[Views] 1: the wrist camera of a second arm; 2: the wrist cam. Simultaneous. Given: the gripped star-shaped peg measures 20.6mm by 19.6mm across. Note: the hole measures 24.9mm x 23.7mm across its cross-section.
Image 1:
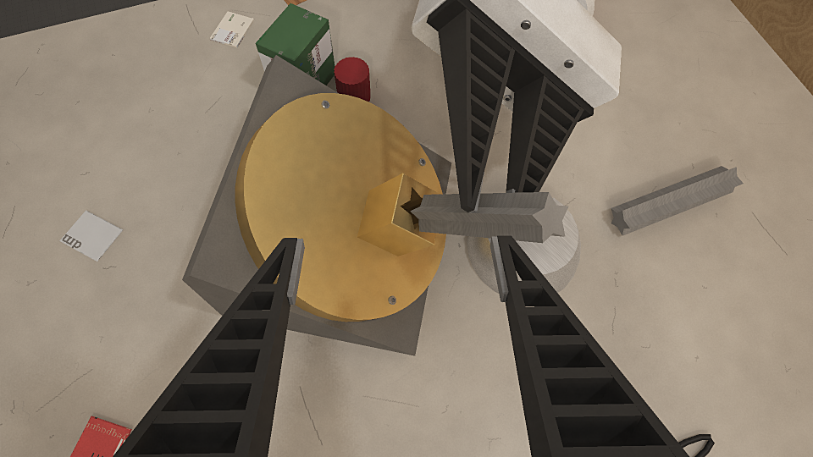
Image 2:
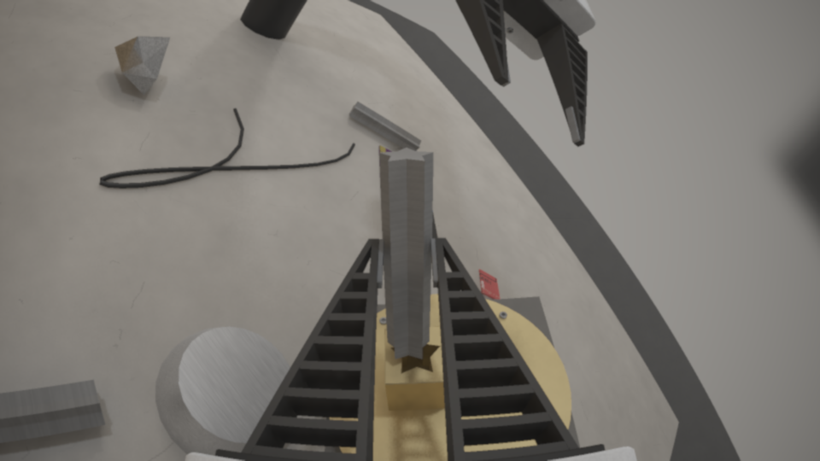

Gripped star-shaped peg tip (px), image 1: (426, 213)
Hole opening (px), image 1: (418, 208)
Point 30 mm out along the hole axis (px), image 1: (454, 194)
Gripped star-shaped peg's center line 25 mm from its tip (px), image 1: (452, 214)
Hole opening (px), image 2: (415, 354)
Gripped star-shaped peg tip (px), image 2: (408, 346)
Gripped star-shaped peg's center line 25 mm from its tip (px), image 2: (407, 305)
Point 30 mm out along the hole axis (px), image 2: (416, 320)
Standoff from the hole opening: 3 mm
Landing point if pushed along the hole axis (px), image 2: (408, 350)
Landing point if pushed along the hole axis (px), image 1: (422, 215)
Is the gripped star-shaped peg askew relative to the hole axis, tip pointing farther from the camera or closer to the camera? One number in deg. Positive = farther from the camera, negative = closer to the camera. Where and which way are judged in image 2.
-17
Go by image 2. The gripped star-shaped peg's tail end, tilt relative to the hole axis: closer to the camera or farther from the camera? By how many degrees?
17 deg farther
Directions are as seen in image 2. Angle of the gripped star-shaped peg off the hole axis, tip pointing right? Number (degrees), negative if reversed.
0
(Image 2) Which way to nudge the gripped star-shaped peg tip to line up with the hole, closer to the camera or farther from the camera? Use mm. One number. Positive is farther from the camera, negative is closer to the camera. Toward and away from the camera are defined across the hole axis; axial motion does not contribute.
-2
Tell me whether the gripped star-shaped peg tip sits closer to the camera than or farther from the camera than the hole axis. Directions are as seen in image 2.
Farther
